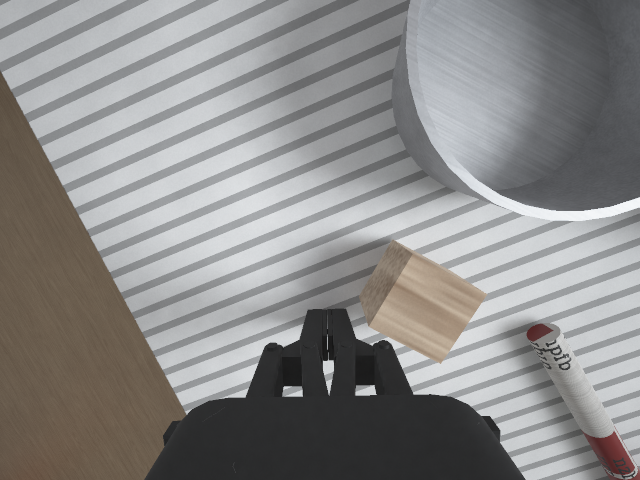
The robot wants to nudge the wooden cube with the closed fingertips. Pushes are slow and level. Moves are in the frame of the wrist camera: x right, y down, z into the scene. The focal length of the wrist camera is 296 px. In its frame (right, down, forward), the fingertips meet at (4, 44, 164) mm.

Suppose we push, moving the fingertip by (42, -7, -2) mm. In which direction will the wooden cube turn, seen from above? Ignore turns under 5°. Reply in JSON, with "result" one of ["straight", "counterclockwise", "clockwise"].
{"result": "counterclockwise"}

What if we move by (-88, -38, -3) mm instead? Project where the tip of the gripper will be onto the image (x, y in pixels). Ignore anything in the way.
(164, 250)

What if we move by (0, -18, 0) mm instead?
(327, 287)

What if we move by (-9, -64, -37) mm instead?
(307, 193)

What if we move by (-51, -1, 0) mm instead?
(235, 318)

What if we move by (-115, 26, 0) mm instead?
(118, 367)
